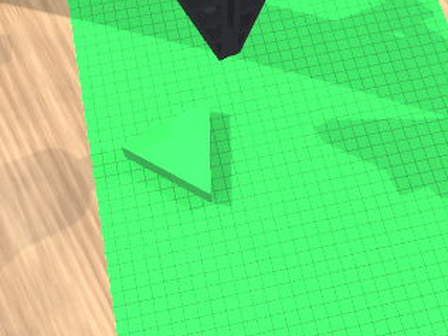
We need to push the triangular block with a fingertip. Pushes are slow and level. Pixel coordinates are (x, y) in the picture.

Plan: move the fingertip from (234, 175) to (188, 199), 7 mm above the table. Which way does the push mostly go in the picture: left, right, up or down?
left

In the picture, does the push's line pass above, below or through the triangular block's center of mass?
Below it

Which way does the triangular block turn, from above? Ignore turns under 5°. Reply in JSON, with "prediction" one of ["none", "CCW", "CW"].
{"prediction": "CW"}
